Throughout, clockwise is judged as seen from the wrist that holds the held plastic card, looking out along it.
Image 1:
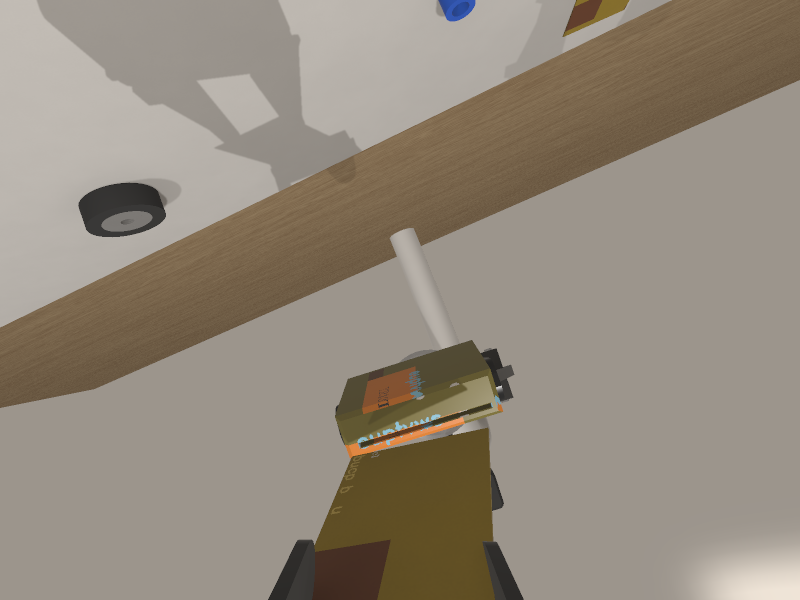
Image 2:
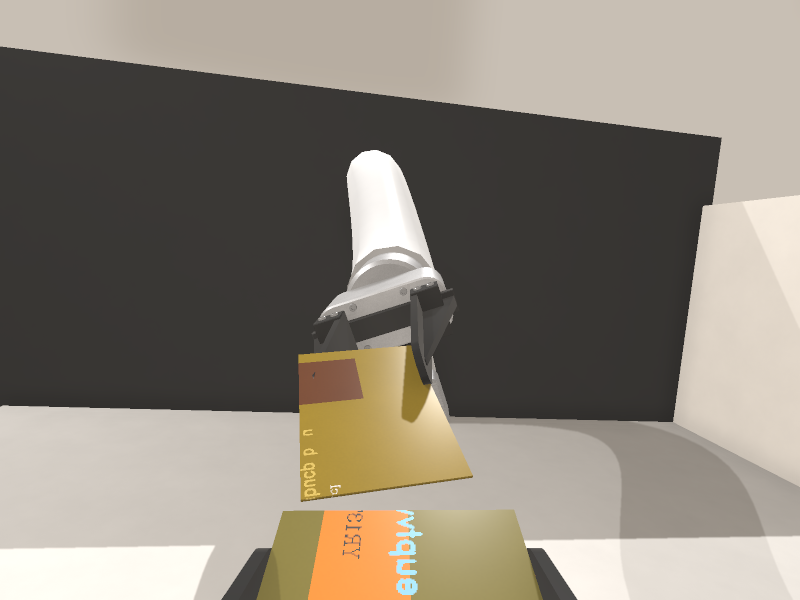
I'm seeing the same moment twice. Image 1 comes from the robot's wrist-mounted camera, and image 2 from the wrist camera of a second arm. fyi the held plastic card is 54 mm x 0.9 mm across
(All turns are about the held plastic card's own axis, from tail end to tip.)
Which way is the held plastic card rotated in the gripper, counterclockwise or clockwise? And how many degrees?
Counterclockwise, 20°
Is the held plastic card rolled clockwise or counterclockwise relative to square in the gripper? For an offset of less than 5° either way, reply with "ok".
Counterclockwise
